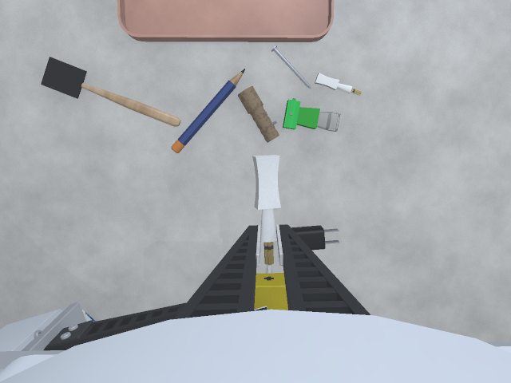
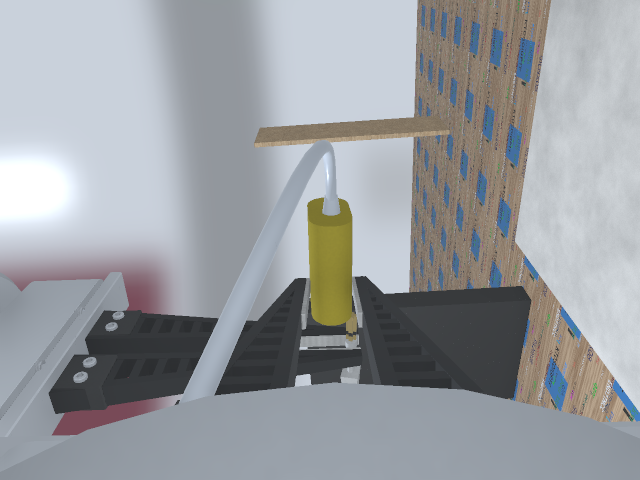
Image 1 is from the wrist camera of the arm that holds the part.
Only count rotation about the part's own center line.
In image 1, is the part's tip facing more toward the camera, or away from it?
away
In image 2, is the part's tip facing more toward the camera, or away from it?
toward
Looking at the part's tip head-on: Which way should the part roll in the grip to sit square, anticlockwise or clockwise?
anticlockwise
